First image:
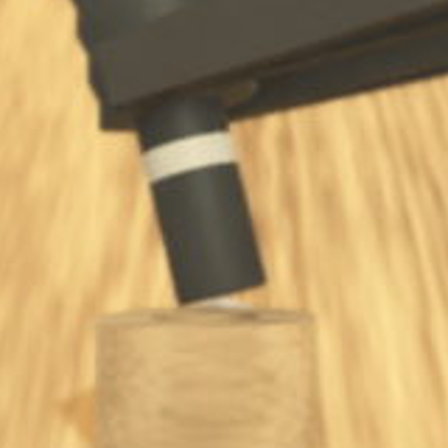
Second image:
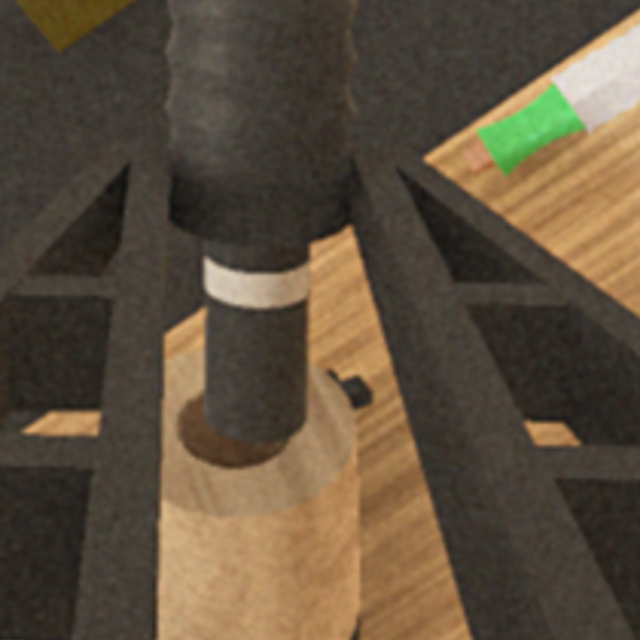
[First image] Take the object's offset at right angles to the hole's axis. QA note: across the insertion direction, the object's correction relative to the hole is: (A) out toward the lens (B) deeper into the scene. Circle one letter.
A
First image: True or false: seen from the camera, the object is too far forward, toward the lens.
False
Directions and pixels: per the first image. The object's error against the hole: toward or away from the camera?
Away
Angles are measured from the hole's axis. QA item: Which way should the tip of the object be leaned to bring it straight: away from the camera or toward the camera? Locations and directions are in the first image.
The tip should be leaned 7° away from the camera.
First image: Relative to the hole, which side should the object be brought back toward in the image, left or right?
Left
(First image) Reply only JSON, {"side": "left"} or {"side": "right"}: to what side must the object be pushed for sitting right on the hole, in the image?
{"side": "left"}
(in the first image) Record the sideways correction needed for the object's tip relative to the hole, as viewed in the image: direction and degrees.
Left, 13°
